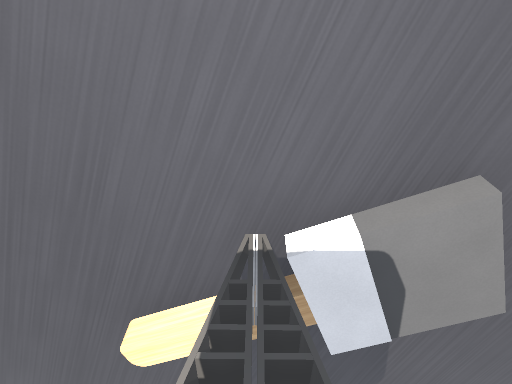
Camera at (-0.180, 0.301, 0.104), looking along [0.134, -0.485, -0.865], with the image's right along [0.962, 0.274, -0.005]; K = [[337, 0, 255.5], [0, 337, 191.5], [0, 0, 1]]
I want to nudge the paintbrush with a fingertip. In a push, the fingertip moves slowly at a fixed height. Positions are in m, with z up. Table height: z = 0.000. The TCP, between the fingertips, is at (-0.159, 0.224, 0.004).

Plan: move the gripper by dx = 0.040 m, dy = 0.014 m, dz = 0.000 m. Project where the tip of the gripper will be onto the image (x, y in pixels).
(369, 237)

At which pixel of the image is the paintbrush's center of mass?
(332, 291)

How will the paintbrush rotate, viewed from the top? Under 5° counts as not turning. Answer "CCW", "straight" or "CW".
CW
